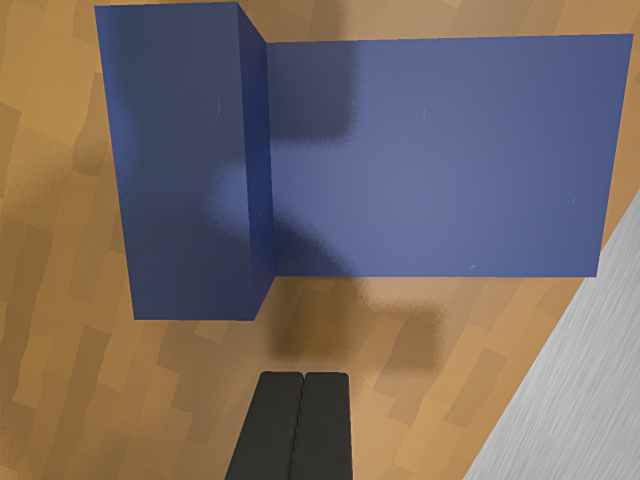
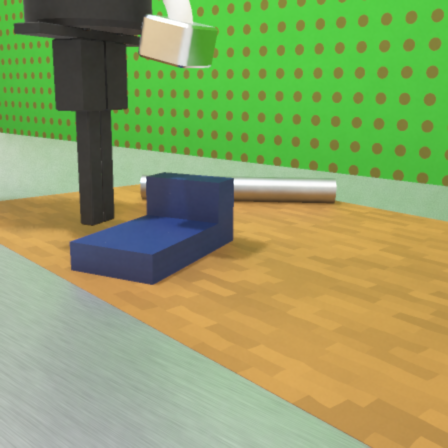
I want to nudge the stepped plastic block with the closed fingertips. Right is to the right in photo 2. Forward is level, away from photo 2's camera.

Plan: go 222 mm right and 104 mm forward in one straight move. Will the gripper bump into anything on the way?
Yes
